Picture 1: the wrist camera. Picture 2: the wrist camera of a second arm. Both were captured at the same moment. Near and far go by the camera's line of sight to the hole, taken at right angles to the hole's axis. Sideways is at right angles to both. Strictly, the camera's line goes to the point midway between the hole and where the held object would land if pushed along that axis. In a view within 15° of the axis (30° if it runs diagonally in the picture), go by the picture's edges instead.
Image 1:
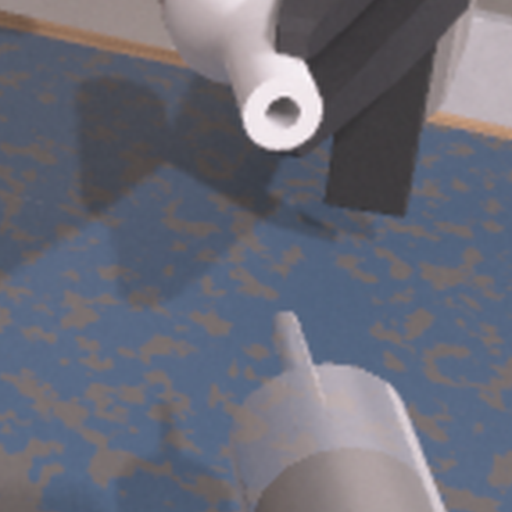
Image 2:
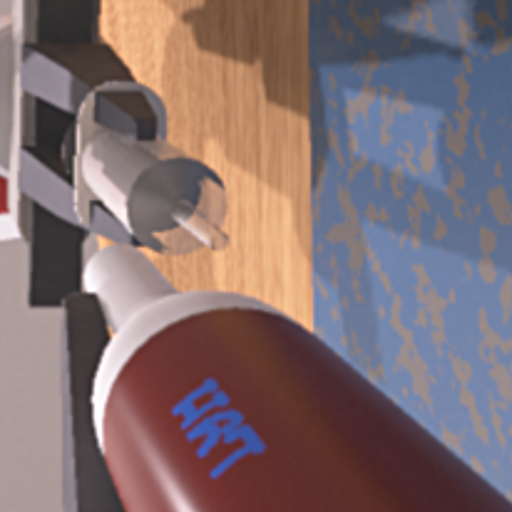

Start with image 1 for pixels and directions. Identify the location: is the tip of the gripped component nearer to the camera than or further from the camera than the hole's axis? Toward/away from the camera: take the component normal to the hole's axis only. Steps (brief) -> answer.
Image 1: tip at (284, 322), hole at (282, 113)
Image 2: tip at (219, 241), hole at (118, 275)
Let g be the gap along the axis, d the offset away from image 1's camera, and s the offset to the right in image 1
s ≈ -7.8 mm
In image 1 it looks 23.6 mm out along the axis: 0.42 g + 0.91 d + 0.05 s = 23.6
In image 2 it looks -4.5 mm out along the axis: 0.38 g - 0.79 d - 0.49 s = -4.5
Solving: g = 16.8 mm, d = 18.6 mm
Answer: Further
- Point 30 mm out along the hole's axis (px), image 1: (326, 224)
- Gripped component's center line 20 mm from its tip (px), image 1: (311, 417)
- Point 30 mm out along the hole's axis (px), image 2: (80, 222)
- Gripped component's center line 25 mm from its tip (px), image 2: (175, 205)
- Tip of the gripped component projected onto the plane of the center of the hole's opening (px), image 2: (259, 274)
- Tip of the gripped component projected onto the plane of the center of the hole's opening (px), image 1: (264, 255)
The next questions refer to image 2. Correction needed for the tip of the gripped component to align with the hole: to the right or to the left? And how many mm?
20.2 mm left
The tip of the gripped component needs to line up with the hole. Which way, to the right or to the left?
Left
